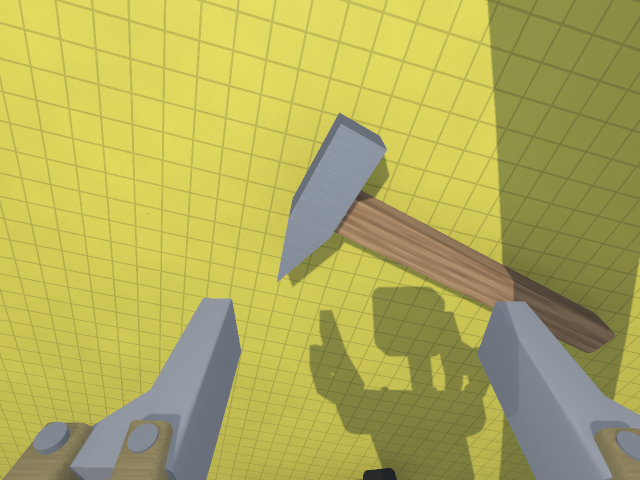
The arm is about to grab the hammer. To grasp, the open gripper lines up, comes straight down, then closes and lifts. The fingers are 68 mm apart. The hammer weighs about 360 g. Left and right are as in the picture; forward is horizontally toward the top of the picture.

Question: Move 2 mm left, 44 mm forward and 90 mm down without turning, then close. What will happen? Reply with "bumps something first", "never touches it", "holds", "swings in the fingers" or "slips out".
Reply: slips out

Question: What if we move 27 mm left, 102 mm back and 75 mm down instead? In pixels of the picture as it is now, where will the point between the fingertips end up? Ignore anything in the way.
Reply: [296, 355]

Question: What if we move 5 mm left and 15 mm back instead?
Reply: [340, 364]
